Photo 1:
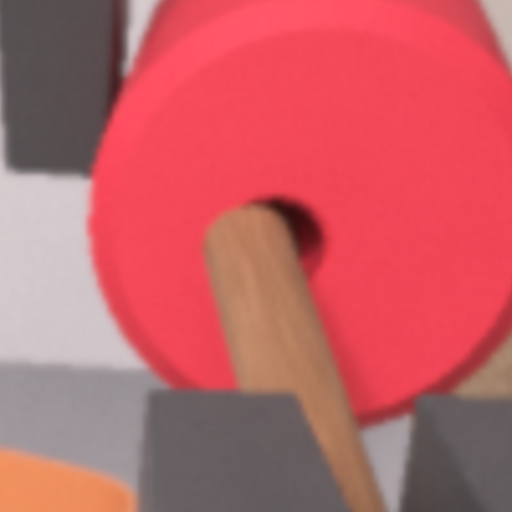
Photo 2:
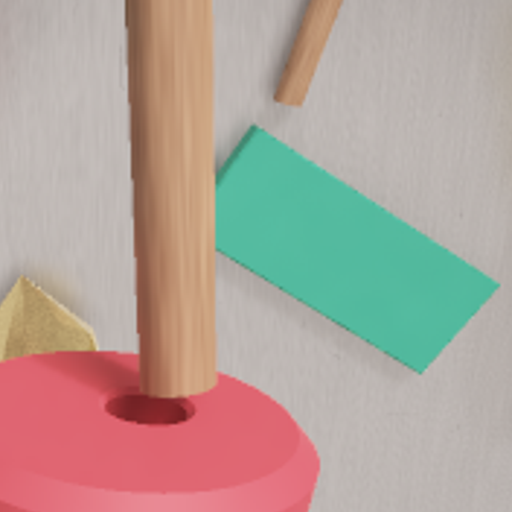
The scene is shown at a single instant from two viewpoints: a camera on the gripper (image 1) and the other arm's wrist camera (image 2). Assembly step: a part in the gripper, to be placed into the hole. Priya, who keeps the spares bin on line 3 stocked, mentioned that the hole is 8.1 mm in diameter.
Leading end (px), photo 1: (246, 246)
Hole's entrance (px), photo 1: (275, 250)
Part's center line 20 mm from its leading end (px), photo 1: (282, 361)
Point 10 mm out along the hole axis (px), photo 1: (273, 285)
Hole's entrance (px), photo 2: (146, 405)
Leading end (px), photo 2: (177, 386)
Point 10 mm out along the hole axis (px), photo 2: (165, 304)
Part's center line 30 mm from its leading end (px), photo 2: (169, 41)
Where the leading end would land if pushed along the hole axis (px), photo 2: (173, 408)
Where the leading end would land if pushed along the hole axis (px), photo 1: (247, 238)
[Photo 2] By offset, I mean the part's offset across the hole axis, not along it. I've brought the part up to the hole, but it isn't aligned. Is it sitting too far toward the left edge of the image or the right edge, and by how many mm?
The right edge, 2.5 mm
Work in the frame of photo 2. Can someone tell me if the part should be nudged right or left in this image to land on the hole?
It should be nudged left.
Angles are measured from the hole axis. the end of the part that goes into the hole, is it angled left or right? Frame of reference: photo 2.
right
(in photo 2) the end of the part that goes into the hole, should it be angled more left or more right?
left
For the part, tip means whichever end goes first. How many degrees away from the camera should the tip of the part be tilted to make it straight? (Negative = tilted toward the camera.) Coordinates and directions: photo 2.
5°
